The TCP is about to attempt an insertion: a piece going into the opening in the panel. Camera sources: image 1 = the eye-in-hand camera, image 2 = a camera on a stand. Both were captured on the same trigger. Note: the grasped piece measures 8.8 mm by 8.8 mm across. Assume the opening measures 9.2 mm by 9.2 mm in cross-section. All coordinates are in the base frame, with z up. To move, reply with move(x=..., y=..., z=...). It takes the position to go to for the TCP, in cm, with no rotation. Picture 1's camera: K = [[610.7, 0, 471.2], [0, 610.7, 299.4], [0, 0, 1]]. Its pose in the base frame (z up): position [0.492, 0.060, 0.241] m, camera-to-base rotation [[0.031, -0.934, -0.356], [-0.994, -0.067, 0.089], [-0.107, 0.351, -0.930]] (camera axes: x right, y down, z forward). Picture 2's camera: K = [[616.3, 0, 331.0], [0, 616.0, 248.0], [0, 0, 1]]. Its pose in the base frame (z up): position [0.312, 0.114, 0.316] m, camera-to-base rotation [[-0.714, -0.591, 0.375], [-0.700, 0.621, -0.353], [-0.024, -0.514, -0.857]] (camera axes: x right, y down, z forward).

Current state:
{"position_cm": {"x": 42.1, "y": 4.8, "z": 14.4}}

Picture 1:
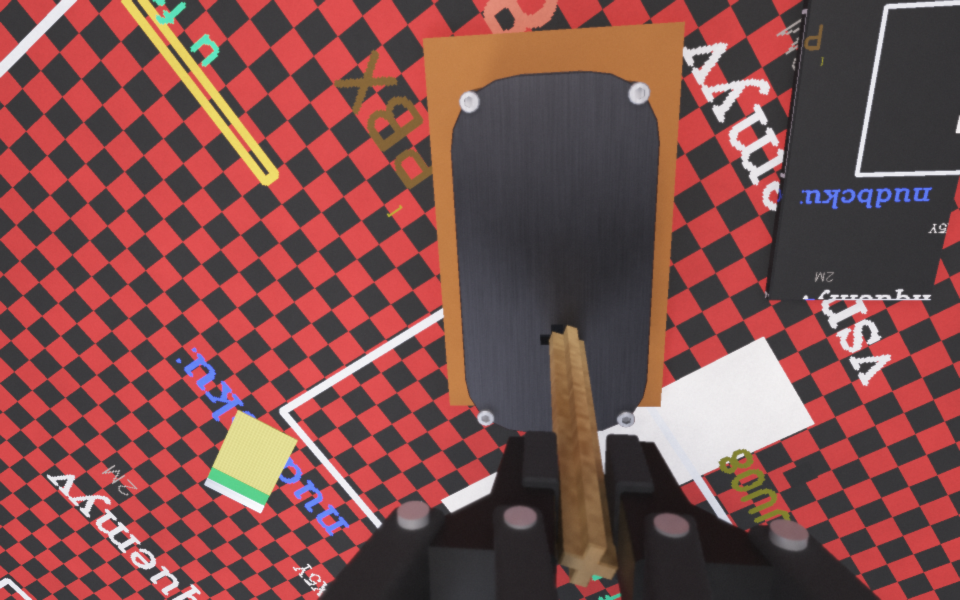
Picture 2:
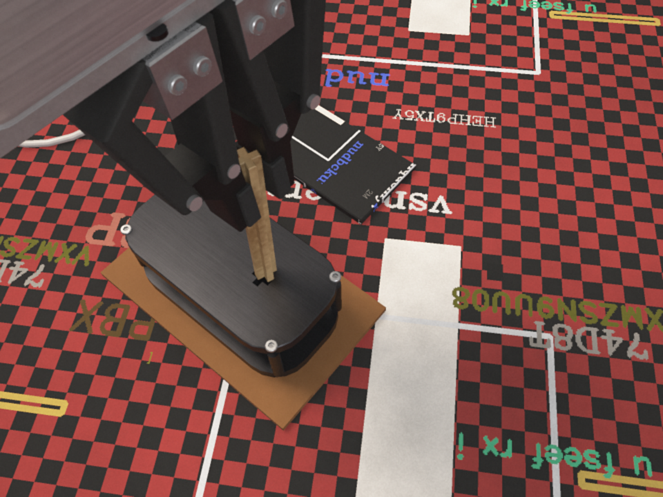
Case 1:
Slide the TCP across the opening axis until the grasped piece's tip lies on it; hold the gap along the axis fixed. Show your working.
Now at {"x": 42.1, "y": 4.8, "z": 14.4}
Move by {"x": 0.0, "y": 0.2, "z": 0.0}
x: 42.1 + 0.0 = 42.1
y: 4.8 + 0.2 = 5.0
z: 14.4 + 0.0 = 14.4
Answer: move(x=42.1, y=5.0, z=14.4)

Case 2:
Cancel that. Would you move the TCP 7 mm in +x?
move(x=42.8, y=4.8, z=14.4)
